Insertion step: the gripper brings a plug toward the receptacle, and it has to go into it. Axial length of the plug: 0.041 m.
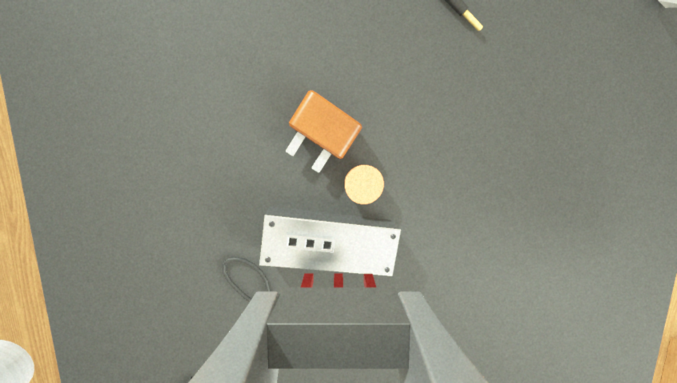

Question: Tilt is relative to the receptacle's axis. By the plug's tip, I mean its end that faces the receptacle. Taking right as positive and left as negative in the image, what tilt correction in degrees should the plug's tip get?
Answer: -7°
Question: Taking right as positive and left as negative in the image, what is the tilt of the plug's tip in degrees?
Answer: 7°
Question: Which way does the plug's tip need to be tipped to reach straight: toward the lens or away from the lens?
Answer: Toward the lens, by 3°.
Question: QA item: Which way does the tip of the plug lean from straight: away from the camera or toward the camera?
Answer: The tip leans 3° away from the camera.
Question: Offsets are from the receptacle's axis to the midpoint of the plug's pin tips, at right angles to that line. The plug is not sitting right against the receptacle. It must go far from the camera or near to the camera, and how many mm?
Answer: Far from the camera, by 13.2 mm.
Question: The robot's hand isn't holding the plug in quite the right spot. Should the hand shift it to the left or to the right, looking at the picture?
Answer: It should shift it to the left.
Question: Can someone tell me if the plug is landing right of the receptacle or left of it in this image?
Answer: It's landing right of it.
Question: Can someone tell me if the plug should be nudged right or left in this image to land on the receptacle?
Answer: It should be nudged left.
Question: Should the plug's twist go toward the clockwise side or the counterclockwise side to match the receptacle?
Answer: clockwise
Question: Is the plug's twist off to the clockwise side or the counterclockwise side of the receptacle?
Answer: counterclockwise
